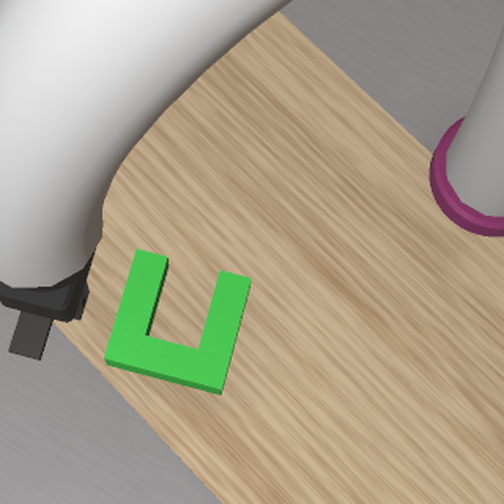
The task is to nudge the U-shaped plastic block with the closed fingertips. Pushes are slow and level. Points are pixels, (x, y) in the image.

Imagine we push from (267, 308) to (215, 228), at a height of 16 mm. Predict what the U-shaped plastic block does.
It slides, and turns counterclockwise by about 30° (seen from above).
